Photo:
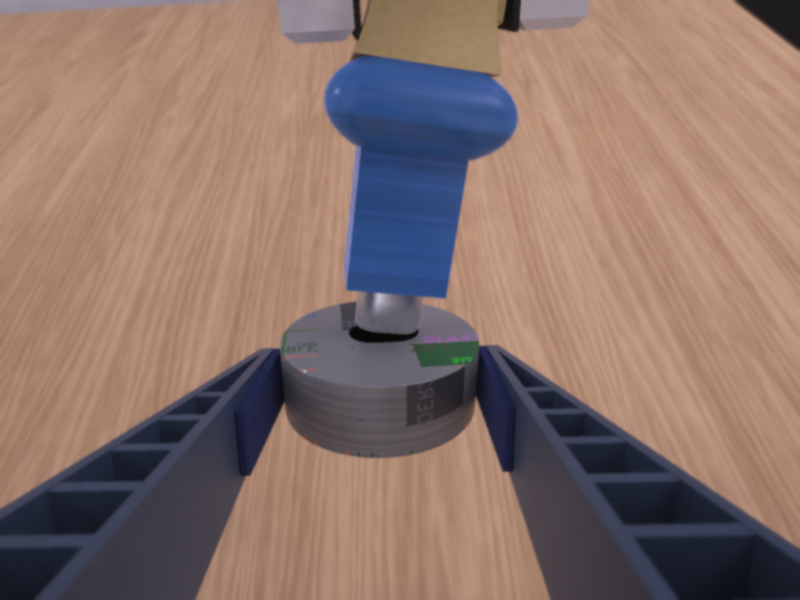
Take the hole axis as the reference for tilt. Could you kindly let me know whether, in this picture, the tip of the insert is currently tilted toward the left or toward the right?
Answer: The tip is tilted toward the left.

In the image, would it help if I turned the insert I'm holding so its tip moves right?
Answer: Yes

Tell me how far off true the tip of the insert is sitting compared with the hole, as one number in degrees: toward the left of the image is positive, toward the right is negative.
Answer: 7°

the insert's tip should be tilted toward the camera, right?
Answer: no

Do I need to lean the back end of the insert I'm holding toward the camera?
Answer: Yes.

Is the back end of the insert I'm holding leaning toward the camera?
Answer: No.

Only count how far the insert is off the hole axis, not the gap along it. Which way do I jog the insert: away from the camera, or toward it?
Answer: away

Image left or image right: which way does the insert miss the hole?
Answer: Image right
